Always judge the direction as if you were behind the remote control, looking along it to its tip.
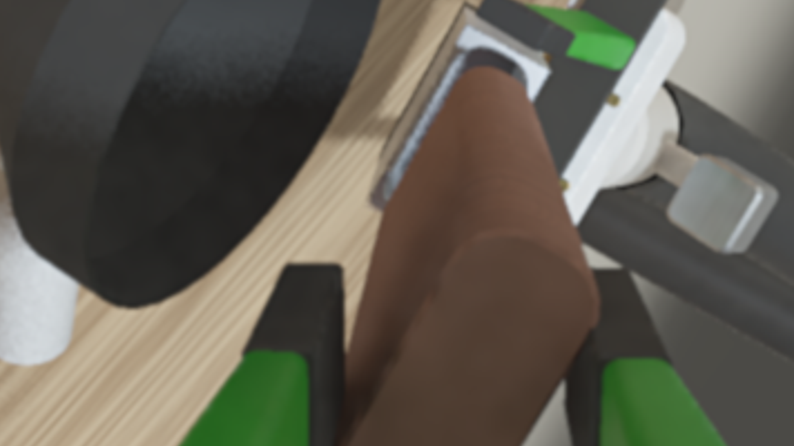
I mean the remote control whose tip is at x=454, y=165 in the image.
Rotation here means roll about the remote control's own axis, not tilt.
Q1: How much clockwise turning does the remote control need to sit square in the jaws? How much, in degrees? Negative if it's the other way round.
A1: -29
